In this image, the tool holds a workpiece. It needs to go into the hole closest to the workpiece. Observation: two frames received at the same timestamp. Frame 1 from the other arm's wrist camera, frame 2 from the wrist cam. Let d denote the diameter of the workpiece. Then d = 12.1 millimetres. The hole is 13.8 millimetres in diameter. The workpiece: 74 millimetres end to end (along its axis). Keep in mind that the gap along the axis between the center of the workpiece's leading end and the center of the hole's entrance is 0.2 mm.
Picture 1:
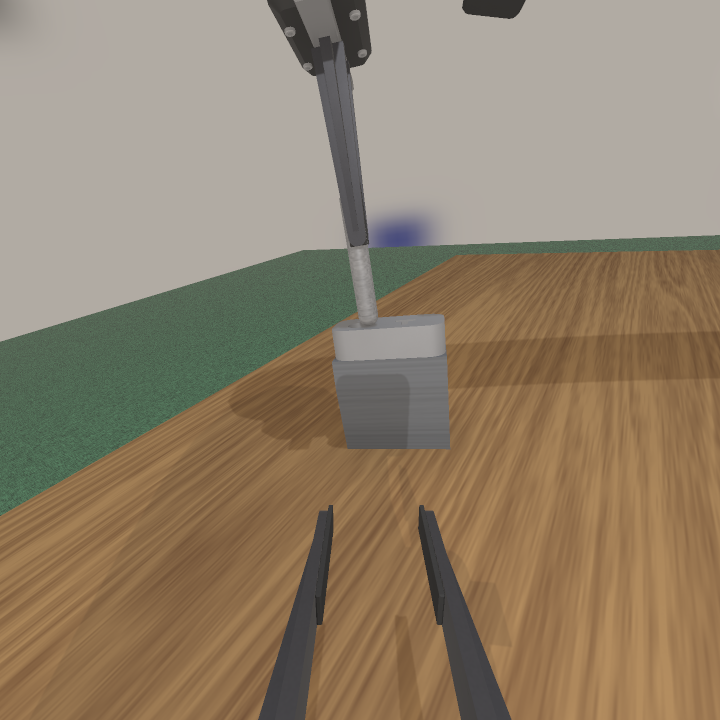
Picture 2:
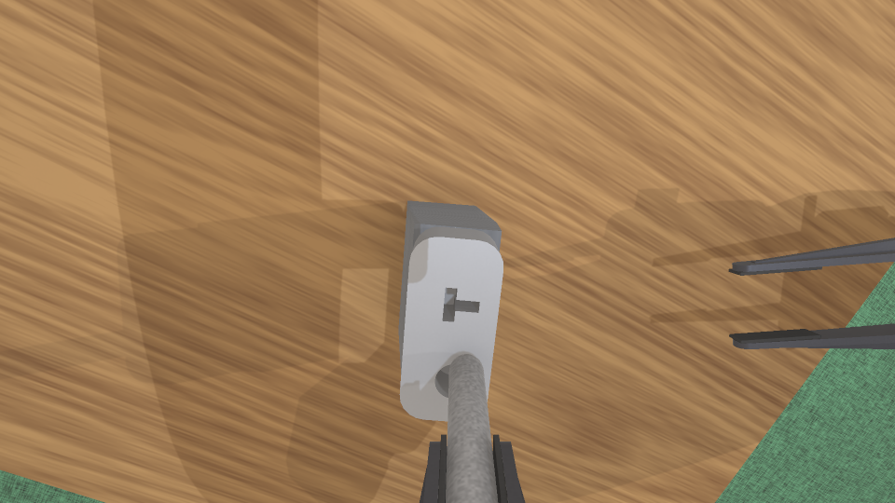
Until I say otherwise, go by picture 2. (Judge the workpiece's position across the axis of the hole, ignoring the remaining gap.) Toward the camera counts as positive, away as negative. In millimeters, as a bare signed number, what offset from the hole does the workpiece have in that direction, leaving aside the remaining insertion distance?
7.3
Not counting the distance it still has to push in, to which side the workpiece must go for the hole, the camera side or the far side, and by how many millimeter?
To the far side, 7.3 mm.
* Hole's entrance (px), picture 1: [358, 325]
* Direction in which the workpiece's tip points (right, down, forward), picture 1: [0.16, 0.94, 0.30]
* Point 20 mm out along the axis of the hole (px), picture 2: [454, 413]
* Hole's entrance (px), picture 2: [453, 381]
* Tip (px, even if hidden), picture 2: [466, 363]
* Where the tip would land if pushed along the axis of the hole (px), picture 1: [369, 325]
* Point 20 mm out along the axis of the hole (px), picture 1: [354, 293]
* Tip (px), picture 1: [369, 325]
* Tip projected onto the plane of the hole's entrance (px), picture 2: [466, 362]
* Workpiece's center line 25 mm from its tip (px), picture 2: [467, 404]
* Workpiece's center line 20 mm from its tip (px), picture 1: [364, 293]
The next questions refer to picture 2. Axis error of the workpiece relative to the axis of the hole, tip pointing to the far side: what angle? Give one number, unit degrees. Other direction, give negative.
-3
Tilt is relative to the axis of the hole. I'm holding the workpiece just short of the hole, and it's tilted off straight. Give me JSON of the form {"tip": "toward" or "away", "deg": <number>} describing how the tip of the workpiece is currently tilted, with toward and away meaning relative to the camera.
{"tip": "toward", "deg": 3}
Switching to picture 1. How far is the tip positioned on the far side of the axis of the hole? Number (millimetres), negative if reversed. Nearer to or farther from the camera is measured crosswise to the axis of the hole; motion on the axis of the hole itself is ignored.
-5.3
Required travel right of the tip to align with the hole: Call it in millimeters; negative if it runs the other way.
-6.9
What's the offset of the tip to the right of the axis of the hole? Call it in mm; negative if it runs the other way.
6.9
